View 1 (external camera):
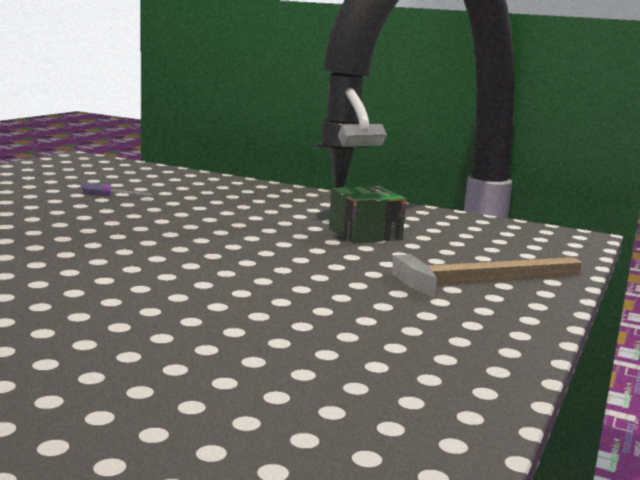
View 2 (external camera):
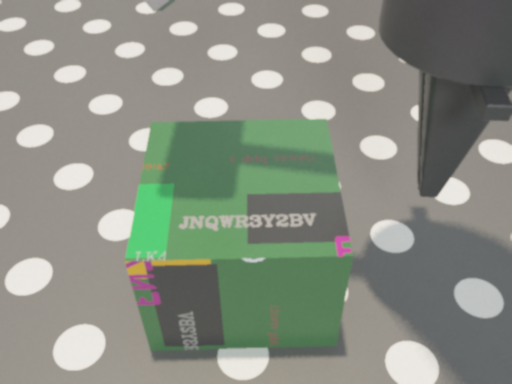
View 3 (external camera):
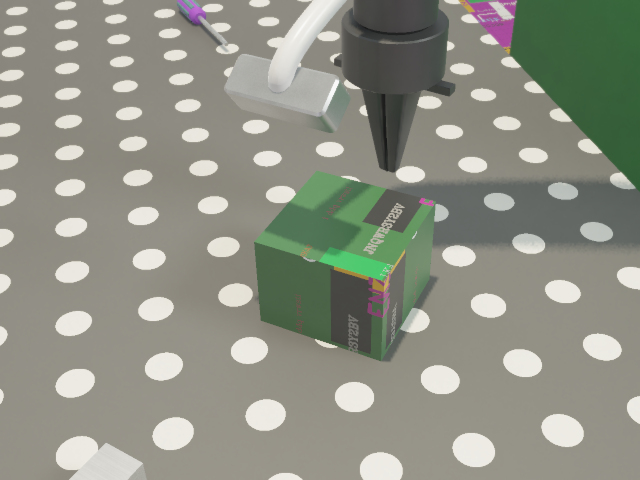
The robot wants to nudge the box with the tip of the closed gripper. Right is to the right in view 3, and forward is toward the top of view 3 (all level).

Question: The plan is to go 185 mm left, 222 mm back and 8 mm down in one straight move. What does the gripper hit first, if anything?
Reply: The box
